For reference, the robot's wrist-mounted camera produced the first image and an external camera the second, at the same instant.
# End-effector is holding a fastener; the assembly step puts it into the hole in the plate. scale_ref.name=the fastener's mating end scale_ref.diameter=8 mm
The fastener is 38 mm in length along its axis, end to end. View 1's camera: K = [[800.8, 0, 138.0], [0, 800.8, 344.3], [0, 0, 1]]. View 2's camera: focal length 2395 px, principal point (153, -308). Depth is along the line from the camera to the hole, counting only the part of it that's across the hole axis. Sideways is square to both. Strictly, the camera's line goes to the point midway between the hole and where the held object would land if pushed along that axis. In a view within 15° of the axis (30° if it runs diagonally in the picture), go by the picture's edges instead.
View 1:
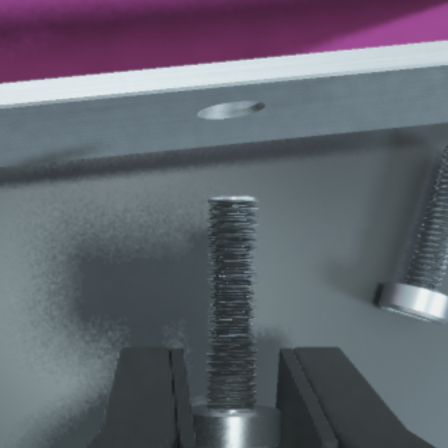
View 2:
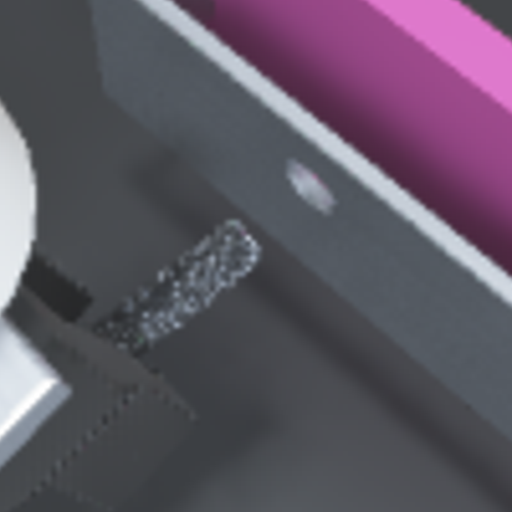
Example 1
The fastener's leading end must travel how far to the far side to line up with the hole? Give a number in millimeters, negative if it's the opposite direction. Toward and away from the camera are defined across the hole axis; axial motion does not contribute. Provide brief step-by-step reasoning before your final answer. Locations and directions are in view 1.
View 1: leading end at (232, 199), hole at (231, 110)
View 2: leading end at (244, 240), hole at (310, 187)
Let g be the gap along the axis, d the offset away from view 1's camera, and s the offset to the right in view 1
s ≈ -1.0 mm
In view 1 it looks 12.9 mm out along the axis: 0.98 g + 0.21 d = 12.9
In view 2 it looks -1.0 mm across the axis (down is positive): 0.5 d + 0.86 s = -1.0
Solving: g = 13.2 mm, d = -0.3 mm
Answer: 0.3

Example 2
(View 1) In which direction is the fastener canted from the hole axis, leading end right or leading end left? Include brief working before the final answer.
Leading end at (232, 199)
30 mm back along its center line: (231, 395)
If it were straight, that would be at (251, 394)
The difference has a component of 20.3 px left
At about 6.54 px/mm, that's 20.3 / 6.54 = 3.1 mm
Its tail end leans asin(3.1 / 30) = 6° that way, so its leading end points right
Answer: Right
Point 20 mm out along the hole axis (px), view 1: (244, 242)
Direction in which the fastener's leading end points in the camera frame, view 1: [0.00, -1.00, -0.06]
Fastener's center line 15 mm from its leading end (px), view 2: (167, 301)
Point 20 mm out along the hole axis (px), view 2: (218, 276)
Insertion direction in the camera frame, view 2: [0.71, -0.57, 0.42]
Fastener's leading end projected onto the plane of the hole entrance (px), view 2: (305, 182)
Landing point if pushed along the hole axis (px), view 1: (224, 110)

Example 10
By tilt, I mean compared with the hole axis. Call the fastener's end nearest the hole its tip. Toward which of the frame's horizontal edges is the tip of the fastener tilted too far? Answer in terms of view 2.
Toward the bottom edge
